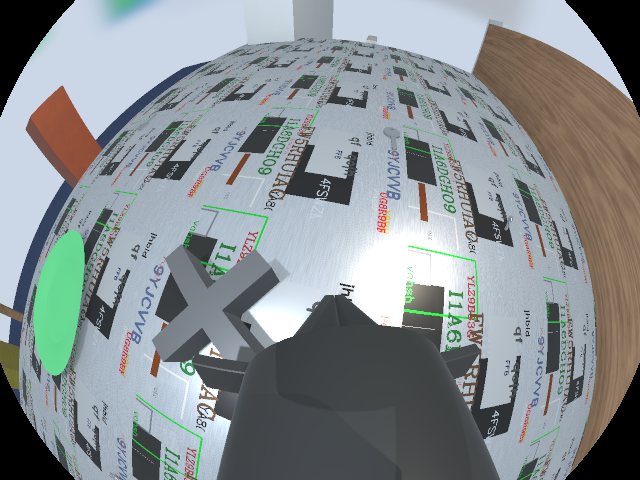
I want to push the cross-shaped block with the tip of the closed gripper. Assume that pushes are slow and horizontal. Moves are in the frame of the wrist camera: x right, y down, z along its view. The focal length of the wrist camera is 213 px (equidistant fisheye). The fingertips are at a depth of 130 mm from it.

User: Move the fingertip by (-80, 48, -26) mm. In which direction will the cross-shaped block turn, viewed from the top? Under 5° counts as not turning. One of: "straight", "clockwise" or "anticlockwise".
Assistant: clockwise

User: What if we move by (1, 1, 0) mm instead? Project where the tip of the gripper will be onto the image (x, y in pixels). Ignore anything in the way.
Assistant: (334, 298)

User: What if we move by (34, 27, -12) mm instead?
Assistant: (388, 341)

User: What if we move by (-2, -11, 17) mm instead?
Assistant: (329, 275)

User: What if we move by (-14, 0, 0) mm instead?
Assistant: (311, 297)

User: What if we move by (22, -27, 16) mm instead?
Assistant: (364, 253)

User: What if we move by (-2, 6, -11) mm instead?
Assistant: (331, 311)
